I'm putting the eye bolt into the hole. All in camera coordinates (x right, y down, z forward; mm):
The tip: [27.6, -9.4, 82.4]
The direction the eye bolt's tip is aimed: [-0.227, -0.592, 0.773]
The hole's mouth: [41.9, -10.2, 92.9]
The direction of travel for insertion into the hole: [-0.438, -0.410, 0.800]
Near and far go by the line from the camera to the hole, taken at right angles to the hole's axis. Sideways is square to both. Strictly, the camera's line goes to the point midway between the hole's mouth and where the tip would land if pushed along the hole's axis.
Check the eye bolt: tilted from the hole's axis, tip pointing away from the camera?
Yes
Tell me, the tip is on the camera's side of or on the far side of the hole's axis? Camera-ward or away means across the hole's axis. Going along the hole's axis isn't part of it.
Camera's side
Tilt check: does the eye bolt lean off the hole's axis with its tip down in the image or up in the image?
Up
